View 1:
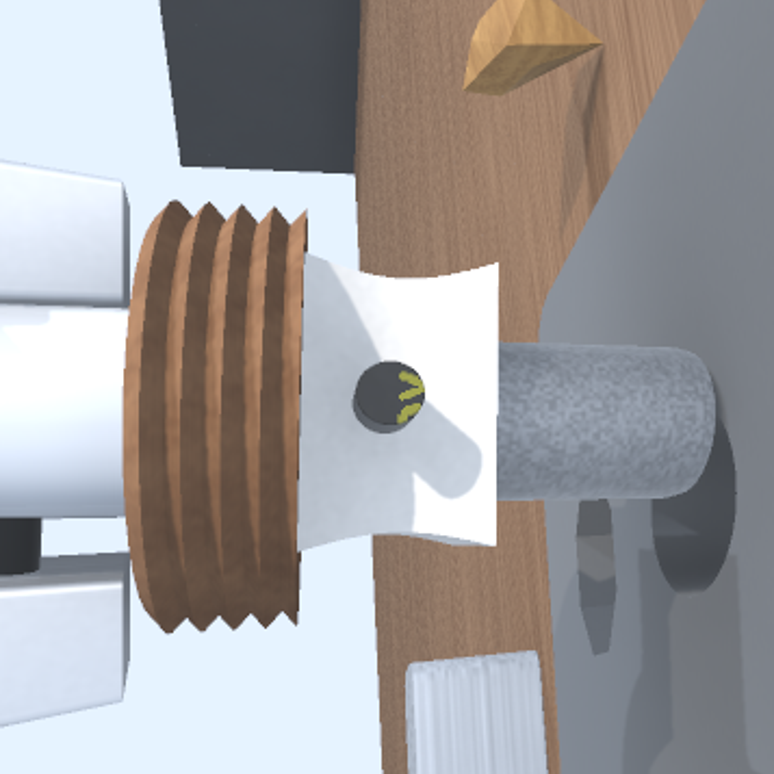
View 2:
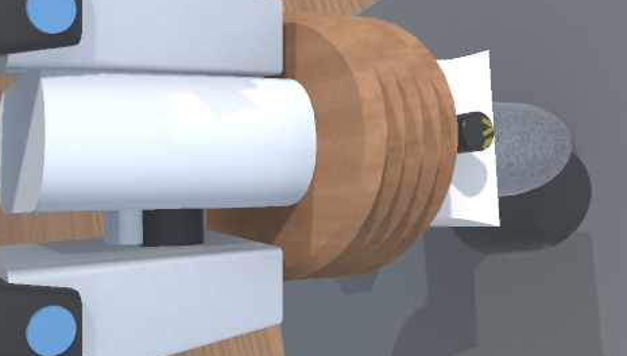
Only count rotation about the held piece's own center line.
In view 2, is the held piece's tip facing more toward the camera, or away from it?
Away
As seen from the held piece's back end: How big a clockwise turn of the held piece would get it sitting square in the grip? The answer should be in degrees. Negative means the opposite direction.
6
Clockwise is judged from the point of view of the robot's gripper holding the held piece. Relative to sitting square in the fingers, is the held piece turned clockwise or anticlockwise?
Anticlockwise
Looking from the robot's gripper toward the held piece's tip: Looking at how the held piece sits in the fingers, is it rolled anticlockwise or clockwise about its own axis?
Anticlockwise
